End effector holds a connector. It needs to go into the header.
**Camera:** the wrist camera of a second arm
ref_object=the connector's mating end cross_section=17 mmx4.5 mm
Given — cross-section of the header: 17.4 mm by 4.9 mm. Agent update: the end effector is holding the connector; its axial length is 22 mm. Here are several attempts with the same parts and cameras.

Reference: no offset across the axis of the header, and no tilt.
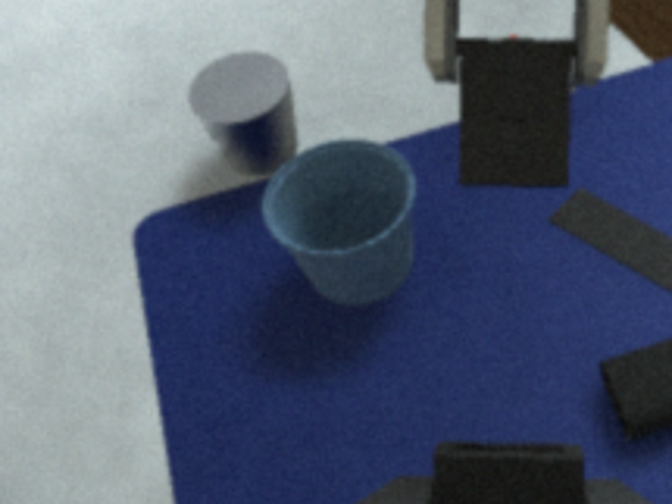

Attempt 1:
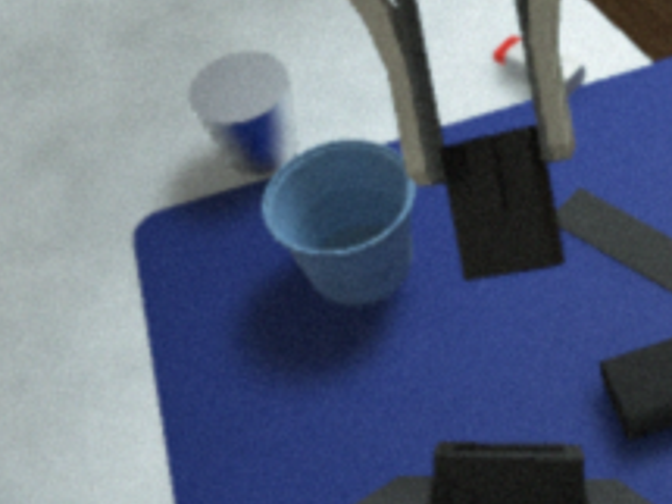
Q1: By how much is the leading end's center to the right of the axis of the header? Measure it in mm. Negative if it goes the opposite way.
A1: 0

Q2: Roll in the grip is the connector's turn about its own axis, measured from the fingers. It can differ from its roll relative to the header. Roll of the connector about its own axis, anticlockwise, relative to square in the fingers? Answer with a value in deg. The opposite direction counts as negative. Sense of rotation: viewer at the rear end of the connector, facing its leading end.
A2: -25

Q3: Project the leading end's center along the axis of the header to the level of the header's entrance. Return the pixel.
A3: (511, 442)

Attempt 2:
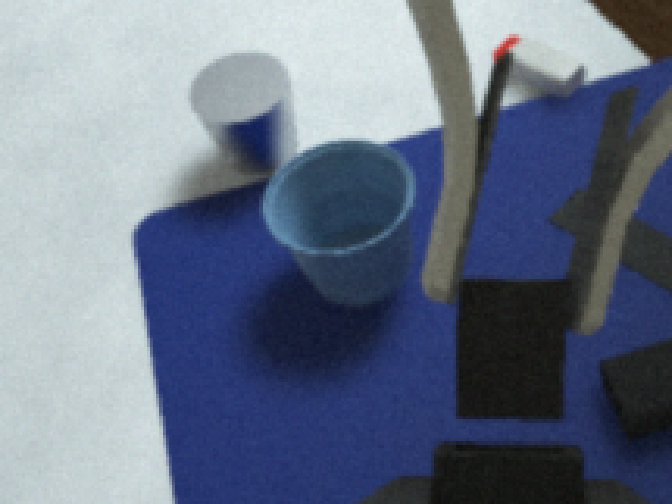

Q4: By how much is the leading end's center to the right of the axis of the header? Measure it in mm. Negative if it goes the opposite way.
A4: 0

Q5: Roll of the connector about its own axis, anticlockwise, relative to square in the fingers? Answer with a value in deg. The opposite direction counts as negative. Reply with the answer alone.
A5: -9

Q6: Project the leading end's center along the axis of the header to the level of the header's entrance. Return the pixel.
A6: (509, 448)

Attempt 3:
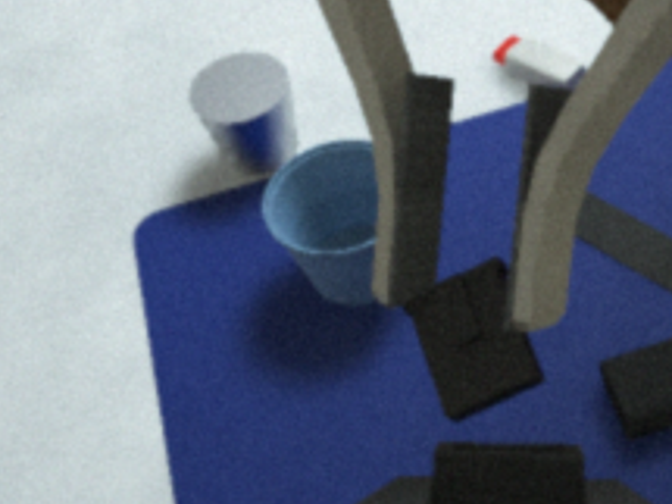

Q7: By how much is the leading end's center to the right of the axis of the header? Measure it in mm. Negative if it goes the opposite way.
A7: -2

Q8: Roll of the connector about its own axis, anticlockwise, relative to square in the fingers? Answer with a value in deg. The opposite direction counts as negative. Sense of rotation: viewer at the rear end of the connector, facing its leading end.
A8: 1

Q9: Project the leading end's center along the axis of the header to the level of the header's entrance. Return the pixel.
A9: (495, 442)

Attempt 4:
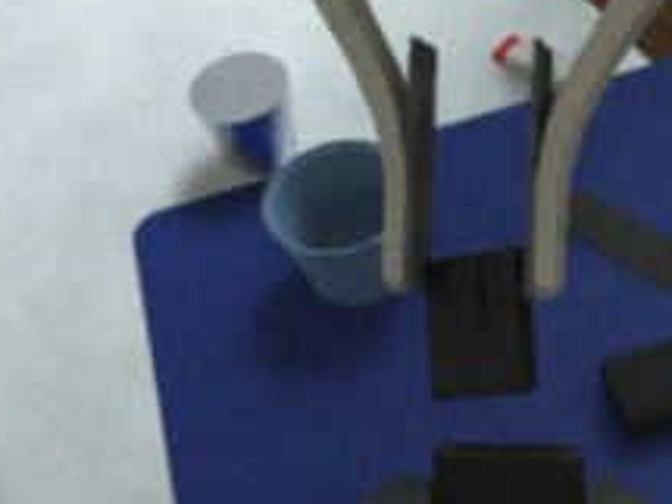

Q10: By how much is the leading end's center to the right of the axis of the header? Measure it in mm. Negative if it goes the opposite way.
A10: -4

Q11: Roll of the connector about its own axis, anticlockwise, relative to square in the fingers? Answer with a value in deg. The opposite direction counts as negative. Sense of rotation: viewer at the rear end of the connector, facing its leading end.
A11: -22

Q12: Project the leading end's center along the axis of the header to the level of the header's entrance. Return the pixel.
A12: (483, 451)

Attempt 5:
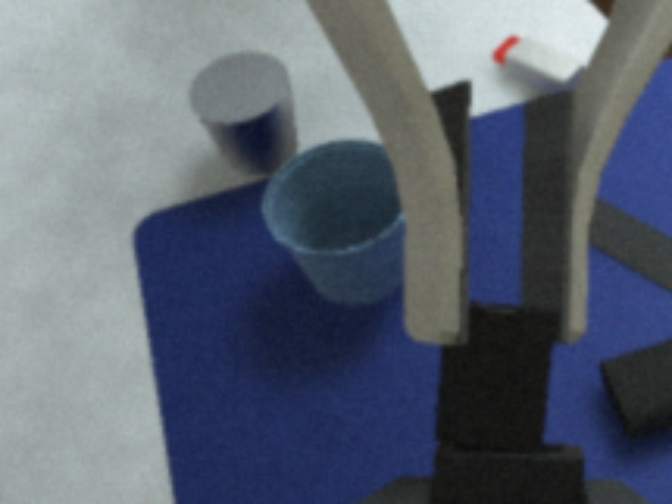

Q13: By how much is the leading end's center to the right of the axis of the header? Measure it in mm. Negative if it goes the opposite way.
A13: -3

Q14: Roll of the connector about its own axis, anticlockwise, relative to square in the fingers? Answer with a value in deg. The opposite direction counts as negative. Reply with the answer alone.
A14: -31

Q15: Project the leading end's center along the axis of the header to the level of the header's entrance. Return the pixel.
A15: (488, 450)

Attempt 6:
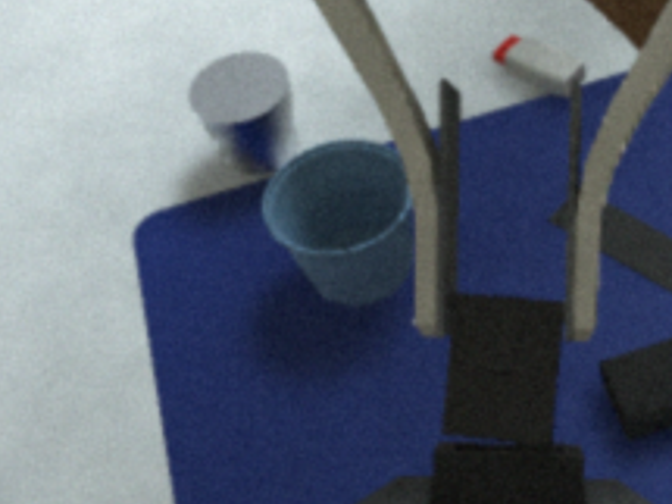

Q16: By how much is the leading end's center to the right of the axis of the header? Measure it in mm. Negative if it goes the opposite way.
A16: -2

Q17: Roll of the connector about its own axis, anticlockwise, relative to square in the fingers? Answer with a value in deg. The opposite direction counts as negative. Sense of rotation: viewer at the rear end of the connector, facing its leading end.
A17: 0

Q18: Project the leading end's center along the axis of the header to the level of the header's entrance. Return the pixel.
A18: (496, 454)

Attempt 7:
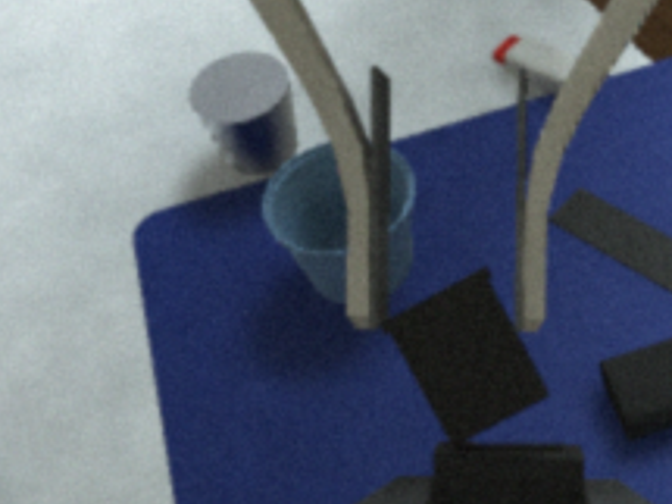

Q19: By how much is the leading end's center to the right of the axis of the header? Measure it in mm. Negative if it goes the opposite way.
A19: -1

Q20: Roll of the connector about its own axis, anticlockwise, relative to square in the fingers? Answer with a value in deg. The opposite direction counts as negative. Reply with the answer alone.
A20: 0

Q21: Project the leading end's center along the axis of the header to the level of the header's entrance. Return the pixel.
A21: (501, 453)
